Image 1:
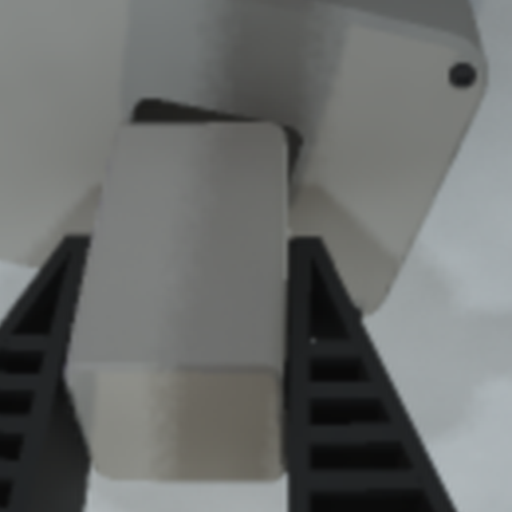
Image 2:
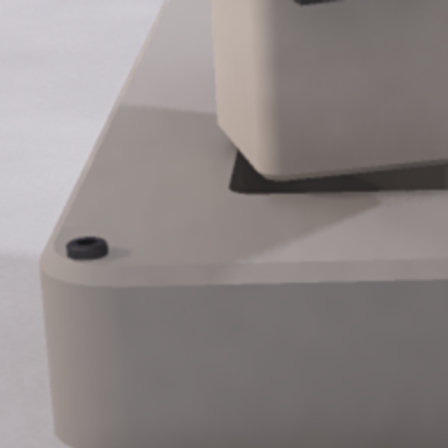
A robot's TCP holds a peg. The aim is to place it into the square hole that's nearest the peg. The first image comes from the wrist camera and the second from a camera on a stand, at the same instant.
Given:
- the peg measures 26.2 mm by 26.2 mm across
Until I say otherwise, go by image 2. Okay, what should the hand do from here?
Roll the peg 15.8° clockwise, as seen from its tail end. Then guide it straight in.
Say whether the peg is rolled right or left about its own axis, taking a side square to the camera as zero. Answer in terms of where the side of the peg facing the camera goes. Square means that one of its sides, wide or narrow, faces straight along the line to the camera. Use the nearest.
Right
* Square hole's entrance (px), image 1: [204, 176]
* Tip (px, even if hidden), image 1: [204, 185]
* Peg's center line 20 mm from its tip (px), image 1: [195, 277]
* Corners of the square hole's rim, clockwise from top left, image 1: [136, 94], [307, 130], [265, 248], [110, 218]
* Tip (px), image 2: [351, 141]
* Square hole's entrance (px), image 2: [353, 158]
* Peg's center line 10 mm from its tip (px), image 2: [349, 53]
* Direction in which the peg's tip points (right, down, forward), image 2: [0.03, 0.92, 0.39]
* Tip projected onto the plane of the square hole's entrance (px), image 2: [352, 158]
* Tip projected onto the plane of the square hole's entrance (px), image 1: [205, 177]
